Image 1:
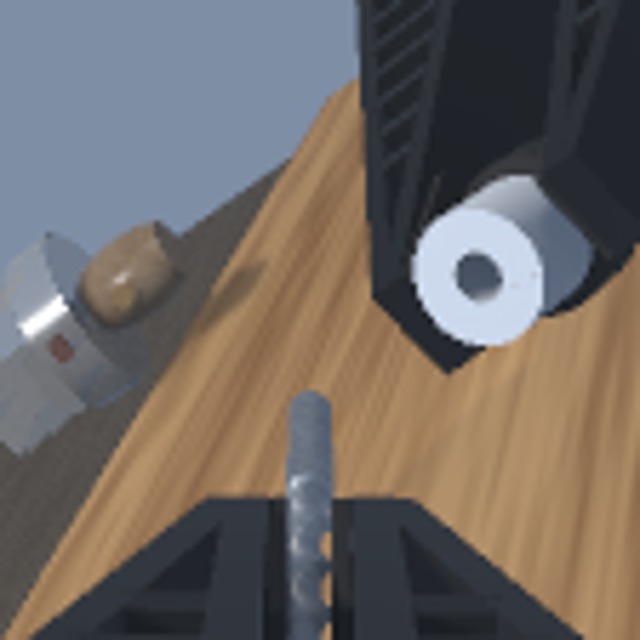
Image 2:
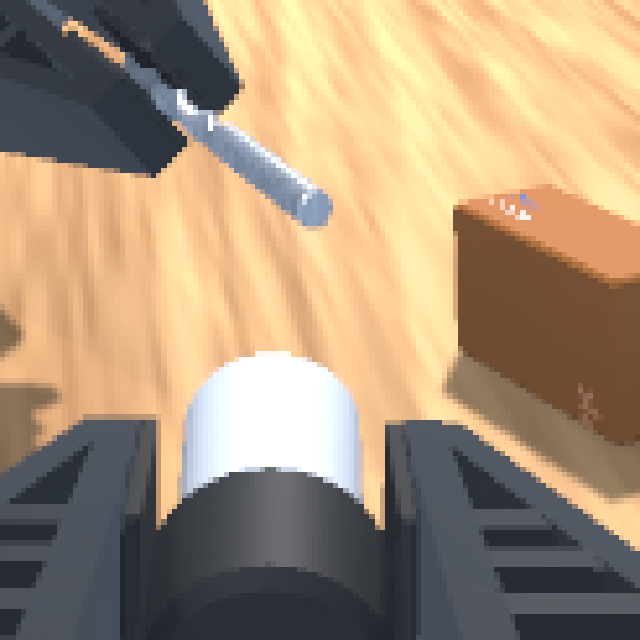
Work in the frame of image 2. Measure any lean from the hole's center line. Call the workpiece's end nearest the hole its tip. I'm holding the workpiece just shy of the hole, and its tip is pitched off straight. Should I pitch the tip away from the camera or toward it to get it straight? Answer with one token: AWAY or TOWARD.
AWAY
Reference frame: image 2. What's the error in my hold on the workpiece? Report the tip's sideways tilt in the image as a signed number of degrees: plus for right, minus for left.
23°
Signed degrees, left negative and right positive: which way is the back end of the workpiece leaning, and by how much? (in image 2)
-23°
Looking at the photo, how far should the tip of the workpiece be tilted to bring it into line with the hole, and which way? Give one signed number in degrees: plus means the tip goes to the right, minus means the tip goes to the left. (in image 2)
-23°
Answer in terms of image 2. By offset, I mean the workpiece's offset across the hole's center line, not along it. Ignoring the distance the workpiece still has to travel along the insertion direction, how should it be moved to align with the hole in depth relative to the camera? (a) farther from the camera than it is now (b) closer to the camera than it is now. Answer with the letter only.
b
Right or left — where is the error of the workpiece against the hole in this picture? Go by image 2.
Right
